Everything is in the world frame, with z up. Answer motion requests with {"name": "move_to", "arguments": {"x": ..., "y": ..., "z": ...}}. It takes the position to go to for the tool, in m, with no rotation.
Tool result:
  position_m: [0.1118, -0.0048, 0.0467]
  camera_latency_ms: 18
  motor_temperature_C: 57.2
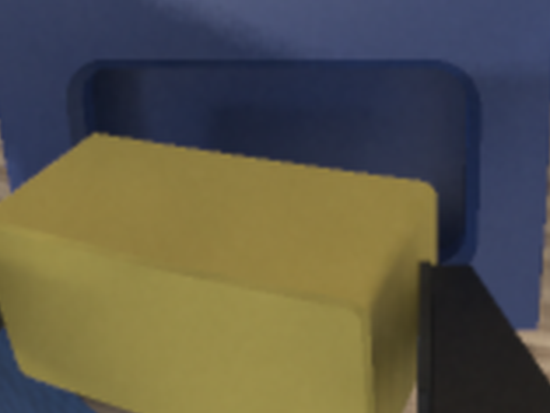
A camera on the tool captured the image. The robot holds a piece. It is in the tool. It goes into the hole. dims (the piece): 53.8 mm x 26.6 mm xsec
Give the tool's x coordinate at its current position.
0.1118
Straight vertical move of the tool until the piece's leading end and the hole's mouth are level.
{"name": "move_to", "arguments": {"x": 0.1118, "y": -0.0048, "z": 0.0338}}
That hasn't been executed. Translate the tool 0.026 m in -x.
{"name": "move_to", "arguments": {"x": 0.0858, "y": -0.0048, "z": 0.0467}}
